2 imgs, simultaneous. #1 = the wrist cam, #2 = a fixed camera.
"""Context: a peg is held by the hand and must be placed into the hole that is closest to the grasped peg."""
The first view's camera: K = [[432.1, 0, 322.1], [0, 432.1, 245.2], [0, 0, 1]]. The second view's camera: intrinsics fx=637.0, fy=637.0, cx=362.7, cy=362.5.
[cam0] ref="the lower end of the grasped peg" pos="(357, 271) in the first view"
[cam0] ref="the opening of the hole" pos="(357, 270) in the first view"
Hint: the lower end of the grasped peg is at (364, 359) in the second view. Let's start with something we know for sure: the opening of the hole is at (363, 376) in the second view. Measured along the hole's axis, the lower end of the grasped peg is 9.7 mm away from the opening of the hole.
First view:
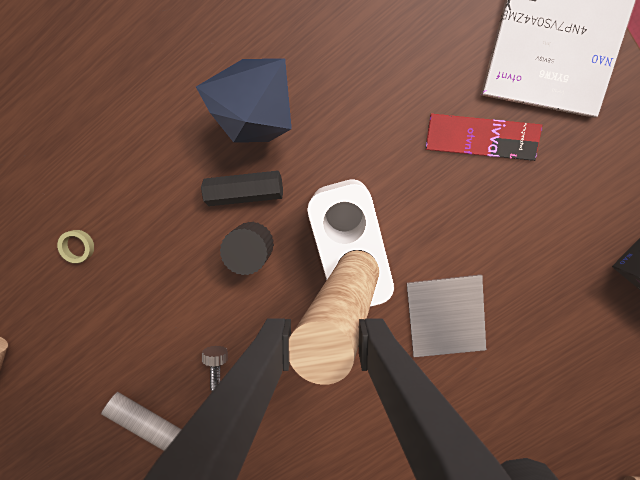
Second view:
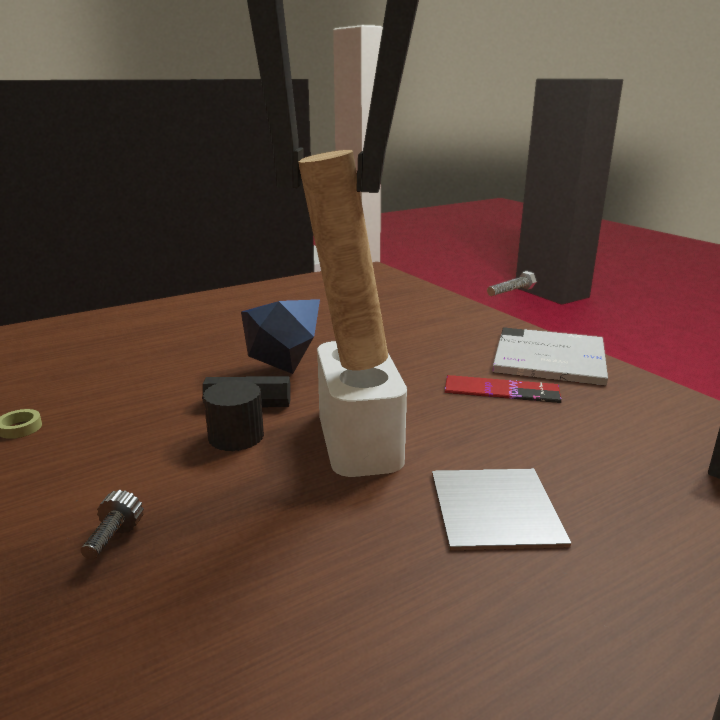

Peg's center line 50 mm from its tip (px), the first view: (344, 300)
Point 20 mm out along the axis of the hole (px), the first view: (358, 279)
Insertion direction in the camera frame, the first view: [0.04, -0.22, 0.98]
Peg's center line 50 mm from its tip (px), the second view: (347, 271)
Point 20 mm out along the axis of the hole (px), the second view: (363, 342)
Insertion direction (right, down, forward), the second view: [0.00, 0.91, 0.41]
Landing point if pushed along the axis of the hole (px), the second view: (364, 375)
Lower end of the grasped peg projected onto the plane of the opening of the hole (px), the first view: (357, 267)
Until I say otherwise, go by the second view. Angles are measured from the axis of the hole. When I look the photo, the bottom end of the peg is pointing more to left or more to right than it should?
right
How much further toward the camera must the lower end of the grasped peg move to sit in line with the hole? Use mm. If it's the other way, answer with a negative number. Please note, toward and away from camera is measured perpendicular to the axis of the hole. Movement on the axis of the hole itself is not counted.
1.9
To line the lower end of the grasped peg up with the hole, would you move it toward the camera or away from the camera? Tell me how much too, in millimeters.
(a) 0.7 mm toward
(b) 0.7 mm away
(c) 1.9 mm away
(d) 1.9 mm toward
d
